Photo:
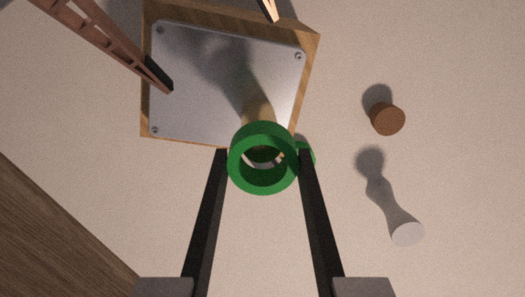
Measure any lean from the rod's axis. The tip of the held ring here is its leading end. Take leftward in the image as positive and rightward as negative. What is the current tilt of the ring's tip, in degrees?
-3.7°
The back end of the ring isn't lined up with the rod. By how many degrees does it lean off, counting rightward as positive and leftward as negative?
-3.7°
